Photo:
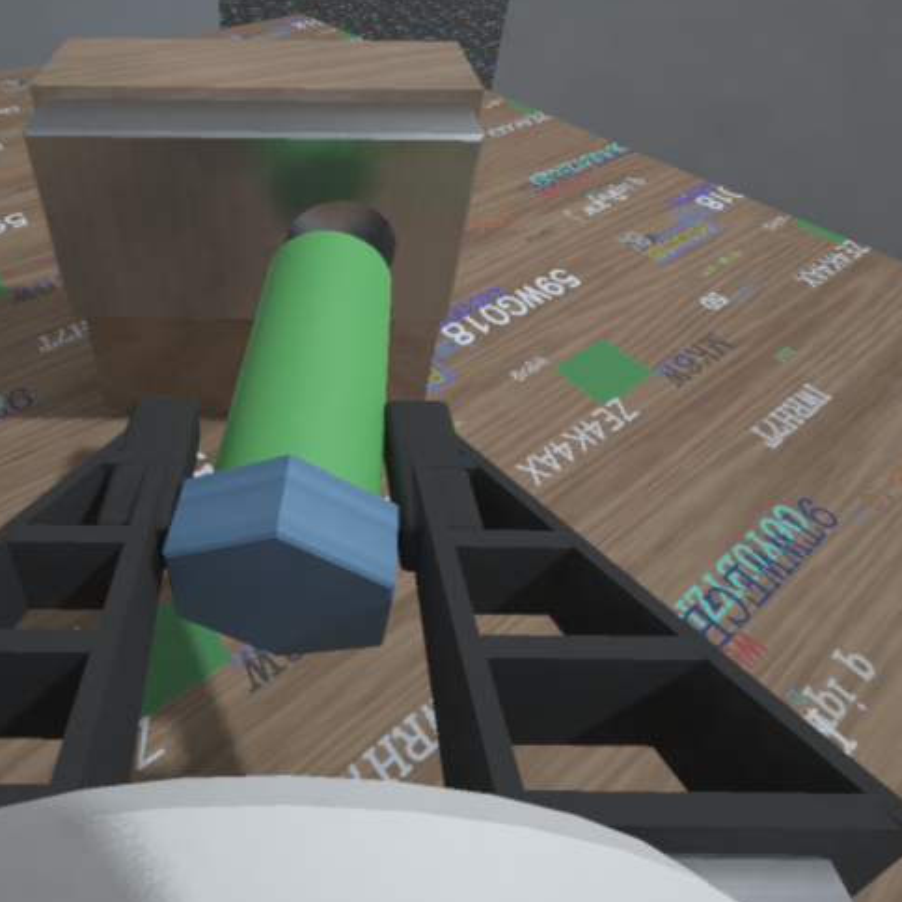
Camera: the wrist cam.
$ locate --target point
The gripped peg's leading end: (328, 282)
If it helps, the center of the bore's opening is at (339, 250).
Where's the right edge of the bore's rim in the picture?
(396, 245)

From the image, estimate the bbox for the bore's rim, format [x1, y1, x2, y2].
[284, 201, 396, 294]

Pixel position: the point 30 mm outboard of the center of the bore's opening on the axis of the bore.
(347, 340)

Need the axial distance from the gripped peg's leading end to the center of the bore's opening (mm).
18.8 mm

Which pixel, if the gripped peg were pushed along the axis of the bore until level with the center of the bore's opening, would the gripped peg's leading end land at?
(325, 231)

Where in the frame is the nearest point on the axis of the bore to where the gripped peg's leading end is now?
(344, 302)

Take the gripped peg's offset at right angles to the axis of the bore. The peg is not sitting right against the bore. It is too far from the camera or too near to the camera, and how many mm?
Too near to the camera, by 5.2 mm.

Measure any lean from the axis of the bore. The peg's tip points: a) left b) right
b

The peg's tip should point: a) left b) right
a

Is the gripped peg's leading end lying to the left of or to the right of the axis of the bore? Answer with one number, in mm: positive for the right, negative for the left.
-2.7

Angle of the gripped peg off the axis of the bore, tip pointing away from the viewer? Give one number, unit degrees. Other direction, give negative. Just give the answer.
-1
